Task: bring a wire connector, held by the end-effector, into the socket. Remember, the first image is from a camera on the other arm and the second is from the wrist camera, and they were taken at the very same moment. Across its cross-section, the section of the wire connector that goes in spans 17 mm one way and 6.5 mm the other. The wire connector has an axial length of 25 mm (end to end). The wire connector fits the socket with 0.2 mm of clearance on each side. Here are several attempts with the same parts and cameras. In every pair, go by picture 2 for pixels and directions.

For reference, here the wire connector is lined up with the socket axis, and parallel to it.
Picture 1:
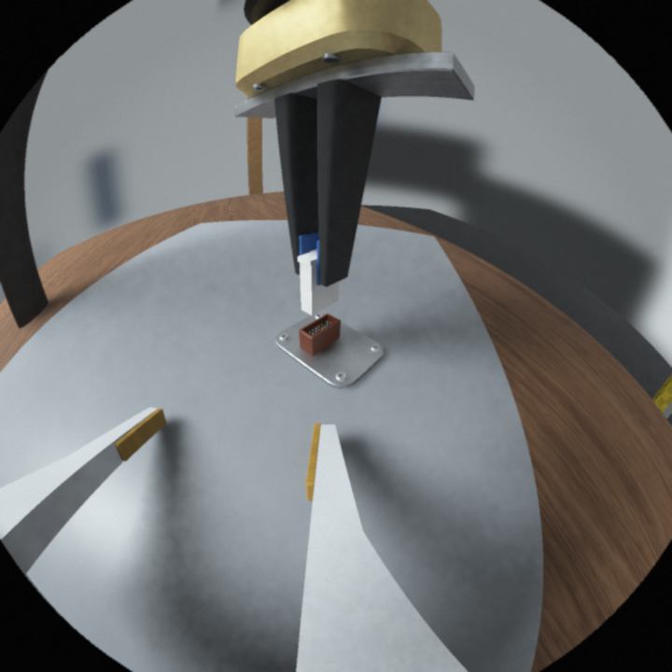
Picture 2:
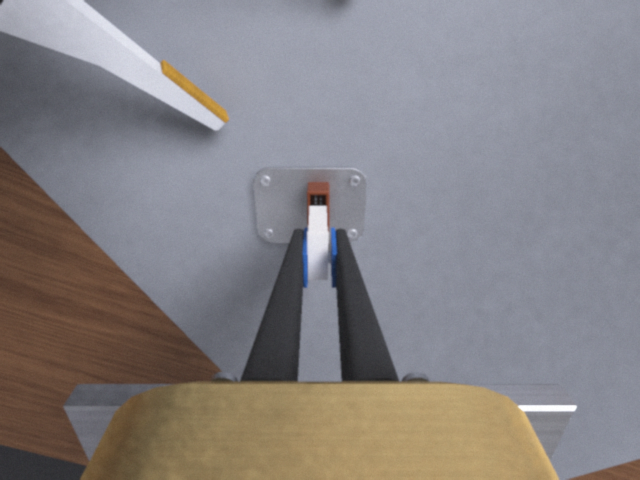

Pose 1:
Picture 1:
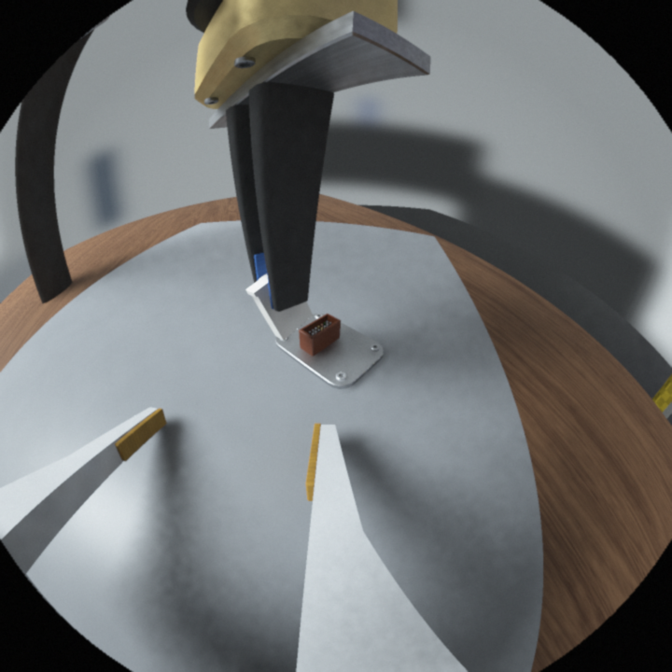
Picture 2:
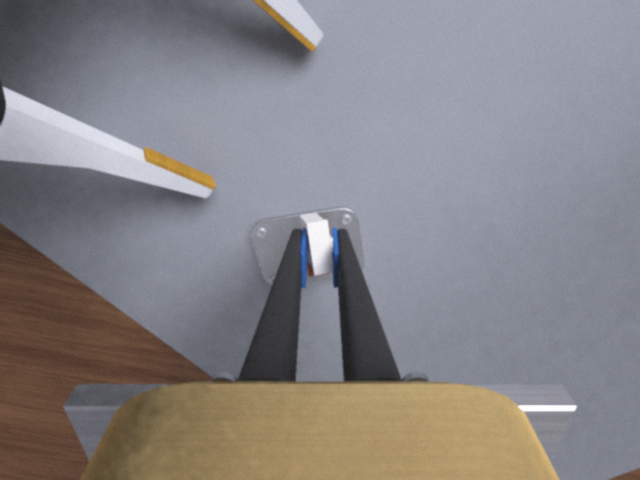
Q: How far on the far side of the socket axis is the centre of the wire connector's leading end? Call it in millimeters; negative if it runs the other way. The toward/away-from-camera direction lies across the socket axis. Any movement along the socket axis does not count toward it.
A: -14.8
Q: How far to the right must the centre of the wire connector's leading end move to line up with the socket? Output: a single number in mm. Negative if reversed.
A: 2.2
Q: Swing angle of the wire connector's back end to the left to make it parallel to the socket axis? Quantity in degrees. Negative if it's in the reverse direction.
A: 8.6
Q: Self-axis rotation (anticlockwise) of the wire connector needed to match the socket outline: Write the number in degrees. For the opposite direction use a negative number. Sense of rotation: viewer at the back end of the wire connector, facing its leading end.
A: 3.1
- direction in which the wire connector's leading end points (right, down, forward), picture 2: [-0.16, -0.21, 0.96]

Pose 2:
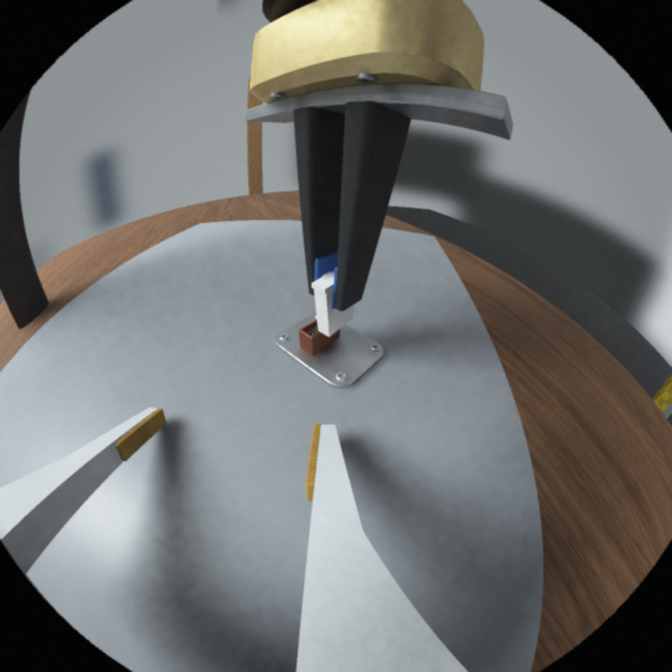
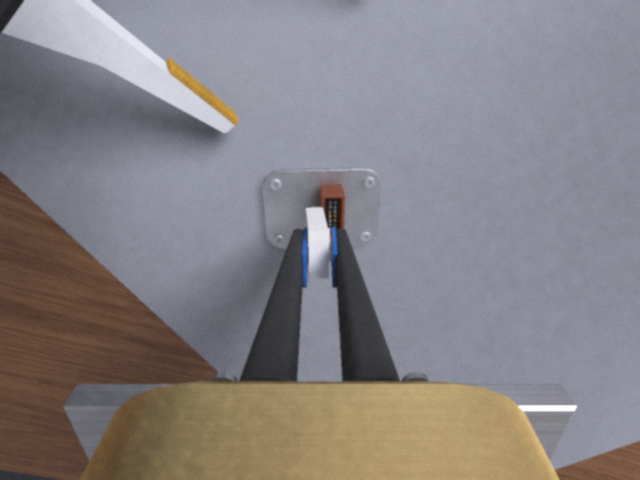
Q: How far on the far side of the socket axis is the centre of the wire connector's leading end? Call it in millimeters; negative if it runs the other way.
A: 1.6
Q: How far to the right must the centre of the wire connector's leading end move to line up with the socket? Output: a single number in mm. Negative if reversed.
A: 7.9
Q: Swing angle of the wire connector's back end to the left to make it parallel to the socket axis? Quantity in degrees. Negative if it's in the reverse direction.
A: 1.4
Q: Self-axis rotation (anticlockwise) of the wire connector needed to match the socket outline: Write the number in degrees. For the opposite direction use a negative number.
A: 0.0
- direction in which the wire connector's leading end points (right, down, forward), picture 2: [-0.07, -0.43, 0.90]

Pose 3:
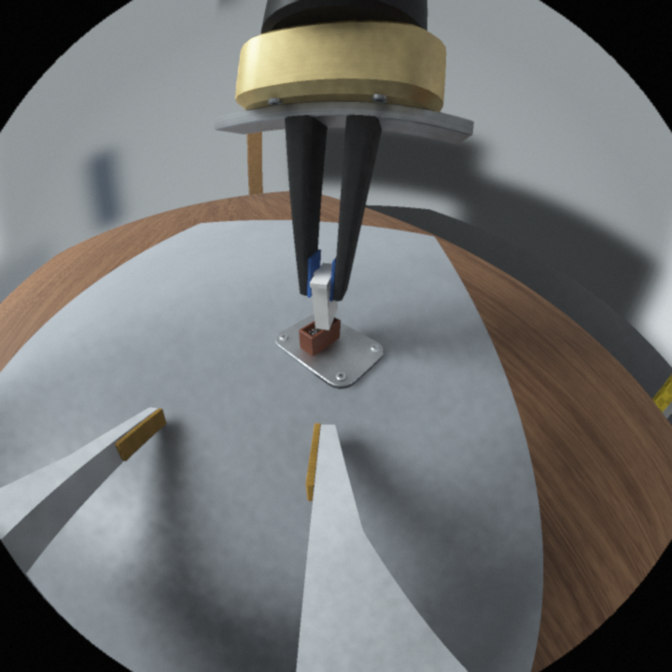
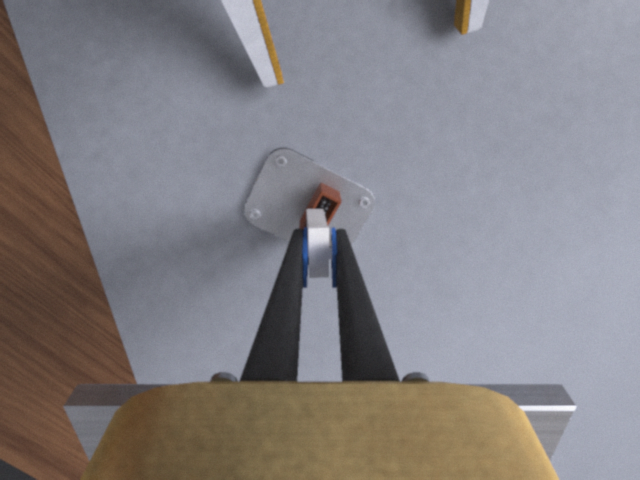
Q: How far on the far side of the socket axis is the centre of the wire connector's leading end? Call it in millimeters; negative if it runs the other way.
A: 4.6
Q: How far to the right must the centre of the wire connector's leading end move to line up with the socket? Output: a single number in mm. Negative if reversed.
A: 2.2
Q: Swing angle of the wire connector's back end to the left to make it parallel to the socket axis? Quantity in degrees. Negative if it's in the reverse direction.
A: 2.7
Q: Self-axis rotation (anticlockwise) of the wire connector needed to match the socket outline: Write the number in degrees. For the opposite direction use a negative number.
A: -27.5
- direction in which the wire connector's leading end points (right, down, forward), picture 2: [-0.06, -0.37, 0.93]
